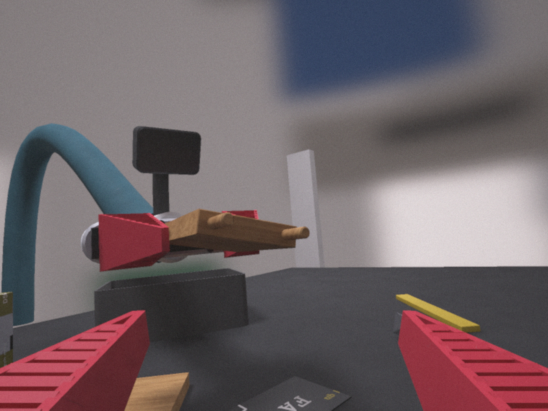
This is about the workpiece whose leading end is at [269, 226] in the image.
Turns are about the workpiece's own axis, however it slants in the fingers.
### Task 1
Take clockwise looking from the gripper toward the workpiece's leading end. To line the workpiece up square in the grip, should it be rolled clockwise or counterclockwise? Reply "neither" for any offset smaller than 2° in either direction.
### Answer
Clockwise
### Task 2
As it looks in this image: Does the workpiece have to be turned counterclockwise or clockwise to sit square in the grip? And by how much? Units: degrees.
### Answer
11° counterclockwise
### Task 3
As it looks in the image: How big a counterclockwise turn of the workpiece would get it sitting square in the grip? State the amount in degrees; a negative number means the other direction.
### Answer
+11
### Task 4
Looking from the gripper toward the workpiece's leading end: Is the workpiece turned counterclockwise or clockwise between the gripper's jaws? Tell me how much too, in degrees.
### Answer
11° counterclockwise
